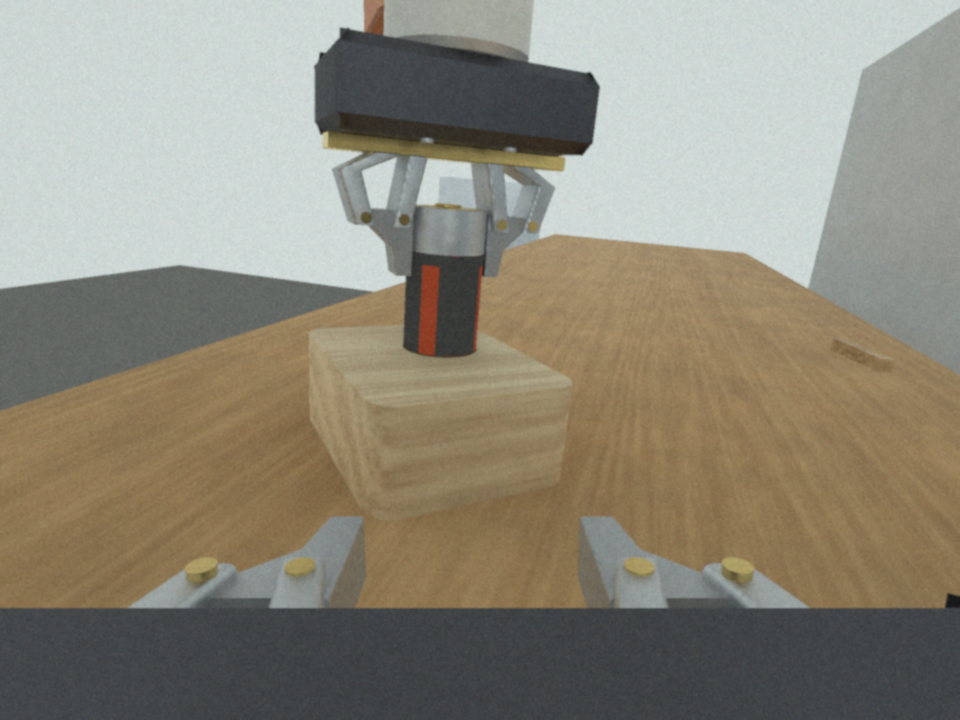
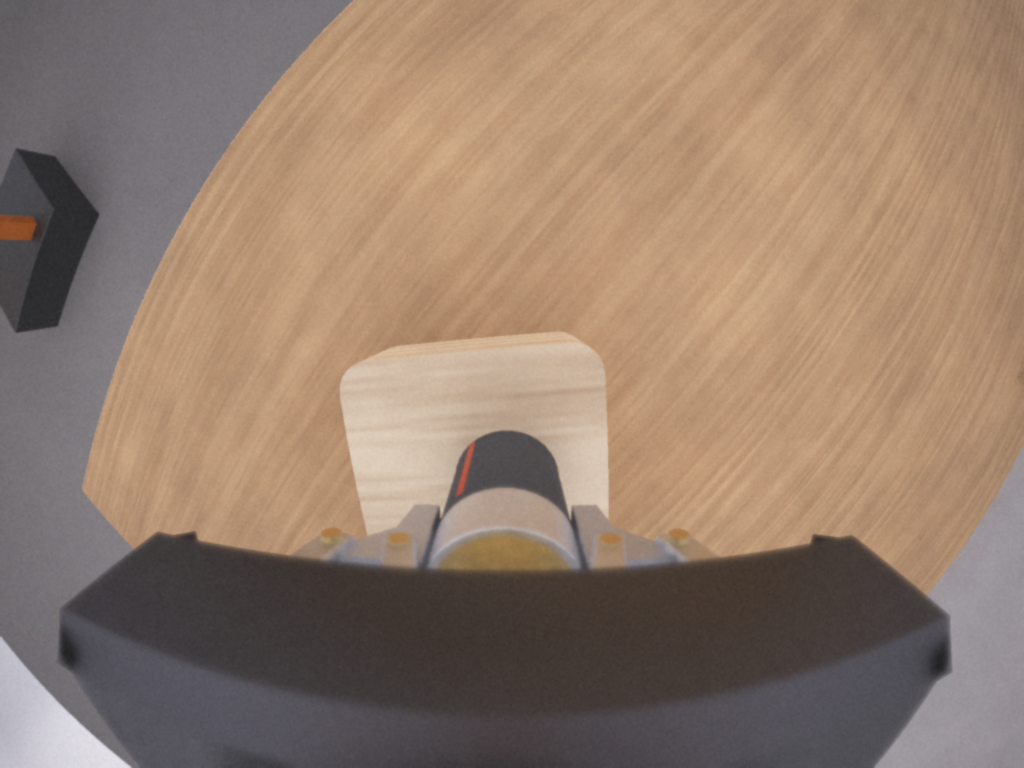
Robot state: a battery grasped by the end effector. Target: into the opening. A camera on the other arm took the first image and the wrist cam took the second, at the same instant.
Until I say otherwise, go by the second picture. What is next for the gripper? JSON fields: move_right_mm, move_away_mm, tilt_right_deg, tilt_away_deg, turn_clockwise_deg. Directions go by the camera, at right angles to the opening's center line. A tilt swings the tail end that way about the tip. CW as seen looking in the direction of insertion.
{"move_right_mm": 0.0, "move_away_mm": 0.2, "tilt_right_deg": 0, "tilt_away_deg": 0, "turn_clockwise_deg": 0}
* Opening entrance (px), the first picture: (439, 346)
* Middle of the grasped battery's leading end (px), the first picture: (439, 346)
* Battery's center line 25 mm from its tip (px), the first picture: (443, 291)
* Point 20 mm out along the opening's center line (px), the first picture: (442, 303)
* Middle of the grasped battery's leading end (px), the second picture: (507, 479)
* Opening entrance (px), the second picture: (507, 479)
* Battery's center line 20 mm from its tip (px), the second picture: (506, 507)
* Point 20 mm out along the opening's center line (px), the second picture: (506, 507)
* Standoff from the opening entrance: 0.2 mm
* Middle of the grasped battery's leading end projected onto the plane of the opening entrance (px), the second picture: (507, 479)
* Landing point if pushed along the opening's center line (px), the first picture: (439, 346)
